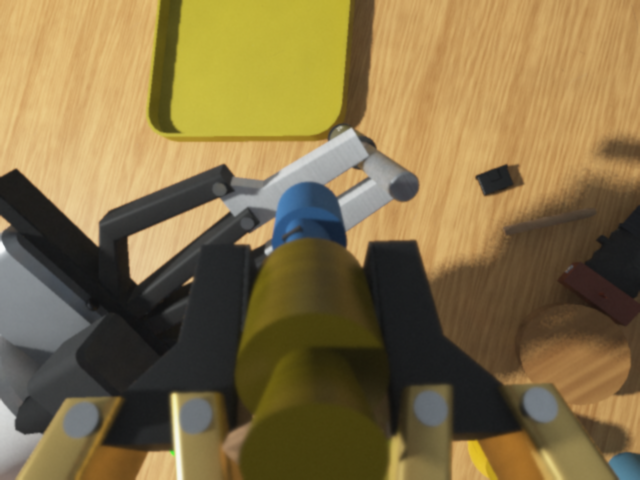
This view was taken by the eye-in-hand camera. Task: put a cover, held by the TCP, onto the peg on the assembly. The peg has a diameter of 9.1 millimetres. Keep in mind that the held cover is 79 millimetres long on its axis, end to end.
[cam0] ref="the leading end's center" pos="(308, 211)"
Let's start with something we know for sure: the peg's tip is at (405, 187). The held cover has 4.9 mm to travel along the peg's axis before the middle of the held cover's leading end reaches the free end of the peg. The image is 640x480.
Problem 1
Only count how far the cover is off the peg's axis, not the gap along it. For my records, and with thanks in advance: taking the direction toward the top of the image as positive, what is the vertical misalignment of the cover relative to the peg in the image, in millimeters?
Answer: -4 mm

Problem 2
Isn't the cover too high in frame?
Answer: No

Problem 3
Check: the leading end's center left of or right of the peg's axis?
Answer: Left

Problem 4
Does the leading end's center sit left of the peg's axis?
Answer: Yes

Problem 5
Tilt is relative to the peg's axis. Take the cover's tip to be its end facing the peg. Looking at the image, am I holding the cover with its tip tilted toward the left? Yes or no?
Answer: No

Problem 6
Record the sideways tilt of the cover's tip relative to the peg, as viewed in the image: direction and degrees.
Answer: Right, 8°

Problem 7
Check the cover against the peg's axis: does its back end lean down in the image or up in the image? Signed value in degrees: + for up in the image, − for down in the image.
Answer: 0

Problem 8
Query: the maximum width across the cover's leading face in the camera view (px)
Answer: 63 px

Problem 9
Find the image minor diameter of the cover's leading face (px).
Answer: 60 px

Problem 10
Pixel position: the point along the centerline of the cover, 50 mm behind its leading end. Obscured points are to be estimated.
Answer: (311, 312)

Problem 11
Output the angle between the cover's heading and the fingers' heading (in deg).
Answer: 39 deg

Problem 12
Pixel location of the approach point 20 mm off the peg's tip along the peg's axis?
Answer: (434, 210)

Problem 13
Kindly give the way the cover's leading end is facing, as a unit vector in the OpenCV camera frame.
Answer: [-0.03, -0.39, 0.92]

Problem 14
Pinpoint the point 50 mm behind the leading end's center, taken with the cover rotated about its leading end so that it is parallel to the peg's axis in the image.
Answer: (354, 309)

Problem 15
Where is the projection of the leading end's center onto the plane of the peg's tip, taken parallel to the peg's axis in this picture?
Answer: (306, 206)
